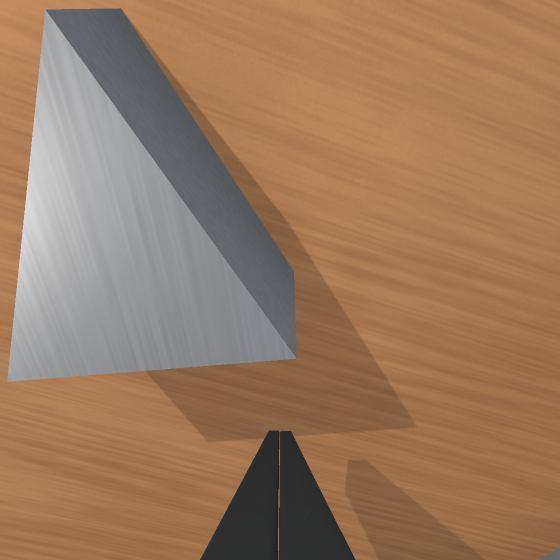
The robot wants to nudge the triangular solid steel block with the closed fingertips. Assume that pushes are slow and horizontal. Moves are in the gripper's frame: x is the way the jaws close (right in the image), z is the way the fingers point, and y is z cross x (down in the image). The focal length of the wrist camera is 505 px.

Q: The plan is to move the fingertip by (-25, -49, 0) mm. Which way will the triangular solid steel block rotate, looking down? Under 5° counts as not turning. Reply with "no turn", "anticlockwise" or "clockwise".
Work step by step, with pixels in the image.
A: The push goes from (279, 448) to (177, 299).
In the image, it goes mostly up.
The center of mass is at (147, 235). Projected to the push's height, it's at (141, 245).
The push's line passes through the center of mass.
Pushing up, through the center of mass, slides it with almost no turn.
Answer: no turn

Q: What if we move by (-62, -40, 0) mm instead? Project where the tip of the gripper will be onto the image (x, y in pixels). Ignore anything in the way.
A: (31, 327)

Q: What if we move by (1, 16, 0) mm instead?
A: (281, 486)

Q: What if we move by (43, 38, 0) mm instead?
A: (412, 536)
